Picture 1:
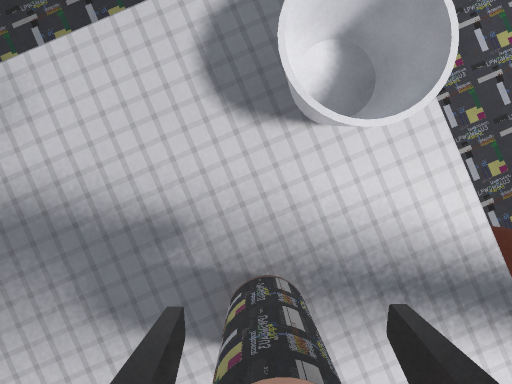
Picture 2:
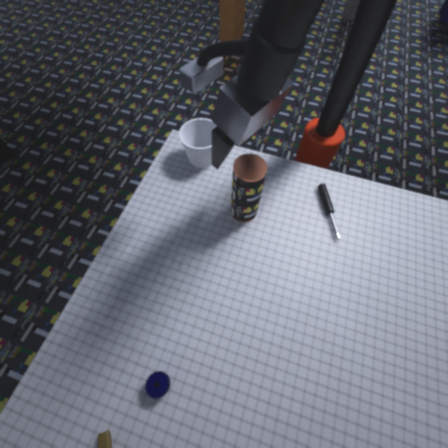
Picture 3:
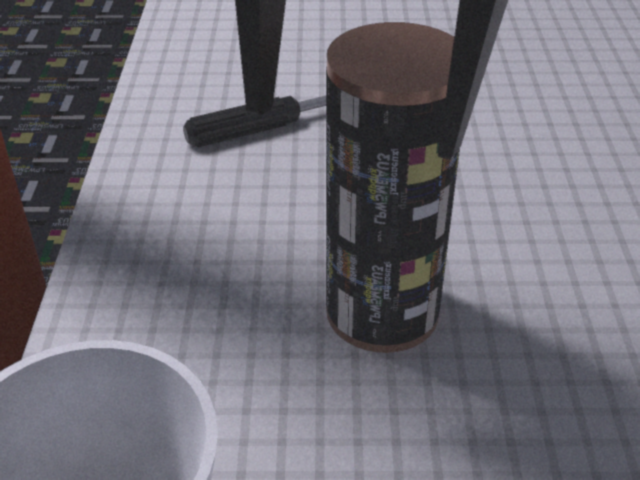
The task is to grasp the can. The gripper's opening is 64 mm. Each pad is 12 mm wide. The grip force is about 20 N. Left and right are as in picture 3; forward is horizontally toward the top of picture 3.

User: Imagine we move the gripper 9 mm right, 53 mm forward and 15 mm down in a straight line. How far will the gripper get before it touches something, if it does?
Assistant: About 25 mm
